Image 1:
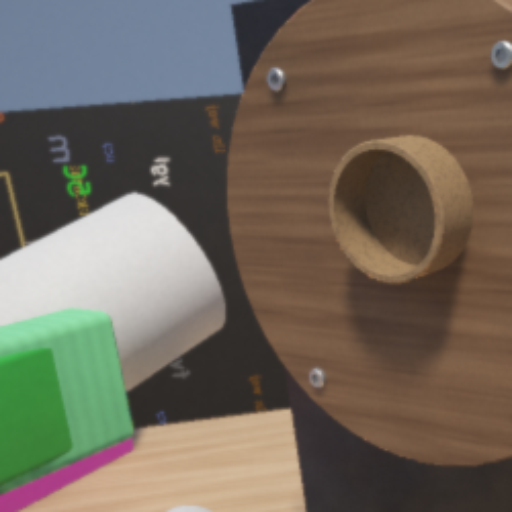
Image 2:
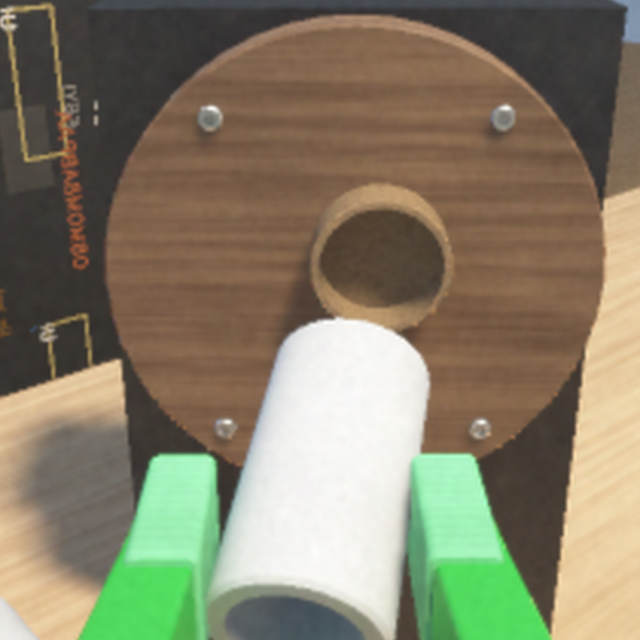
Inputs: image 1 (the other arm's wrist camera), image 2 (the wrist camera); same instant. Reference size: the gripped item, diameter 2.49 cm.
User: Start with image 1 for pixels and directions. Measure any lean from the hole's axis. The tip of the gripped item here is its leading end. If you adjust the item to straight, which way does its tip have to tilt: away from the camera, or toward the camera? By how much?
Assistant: Away from the camera, 13.4 degrees
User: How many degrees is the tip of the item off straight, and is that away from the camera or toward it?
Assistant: 13.4°, toward the camera
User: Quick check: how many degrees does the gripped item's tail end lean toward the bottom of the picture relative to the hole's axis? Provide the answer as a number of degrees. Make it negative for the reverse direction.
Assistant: 15.4
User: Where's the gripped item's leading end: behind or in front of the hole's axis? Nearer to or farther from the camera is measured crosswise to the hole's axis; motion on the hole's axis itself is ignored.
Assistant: behind
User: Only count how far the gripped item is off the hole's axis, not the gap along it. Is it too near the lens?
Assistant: No
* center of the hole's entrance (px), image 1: (382, 213)
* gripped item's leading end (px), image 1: (172, 265)
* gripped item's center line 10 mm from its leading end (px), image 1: (117, 297)
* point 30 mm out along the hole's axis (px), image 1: (274, 242)
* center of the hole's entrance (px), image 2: (381, 269)
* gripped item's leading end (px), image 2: (351, 377)
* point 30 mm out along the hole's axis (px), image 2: (388, 331)
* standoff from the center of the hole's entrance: 46.0 mm
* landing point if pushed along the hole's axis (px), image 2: (347, 273)
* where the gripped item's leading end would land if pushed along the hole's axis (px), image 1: (357, 217)
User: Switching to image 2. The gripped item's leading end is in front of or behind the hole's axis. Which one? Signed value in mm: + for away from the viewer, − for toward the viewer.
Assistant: 0.3
